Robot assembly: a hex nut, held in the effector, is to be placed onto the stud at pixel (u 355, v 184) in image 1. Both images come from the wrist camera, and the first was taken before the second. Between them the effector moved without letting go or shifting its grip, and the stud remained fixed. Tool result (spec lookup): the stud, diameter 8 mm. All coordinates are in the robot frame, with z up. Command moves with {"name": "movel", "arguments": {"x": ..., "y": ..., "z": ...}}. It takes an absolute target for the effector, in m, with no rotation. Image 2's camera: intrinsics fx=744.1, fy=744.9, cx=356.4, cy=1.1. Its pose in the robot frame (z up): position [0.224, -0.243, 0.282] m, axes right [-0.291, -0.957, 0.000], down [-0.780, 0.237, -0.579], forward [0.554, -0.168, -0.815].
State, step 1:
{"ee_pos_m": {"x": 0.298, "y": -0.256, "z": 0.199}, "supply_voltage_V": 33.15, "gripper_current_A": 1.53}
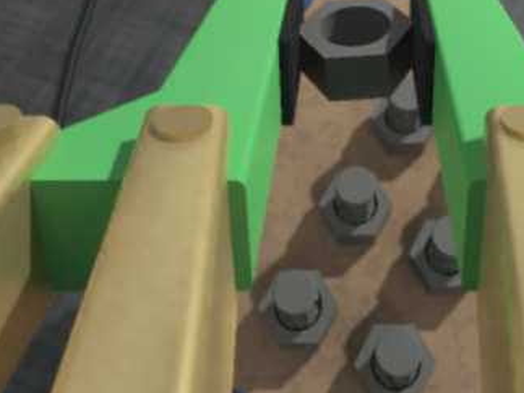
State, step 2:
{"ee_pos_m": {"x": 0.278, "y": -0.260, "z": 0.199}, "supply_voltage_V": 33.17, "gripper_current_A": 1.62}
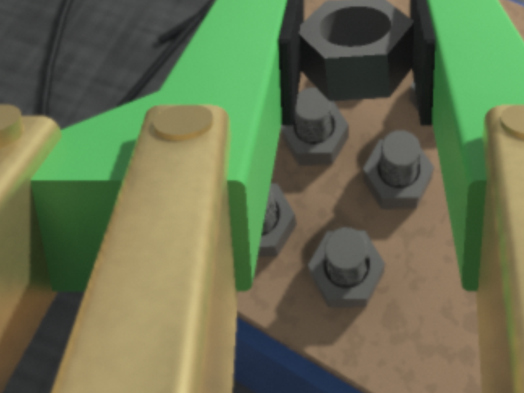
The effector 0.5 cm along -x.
{"name": "movel", "arguments": {"x": 0.273, "y": -0.260, "z": 0.199}}
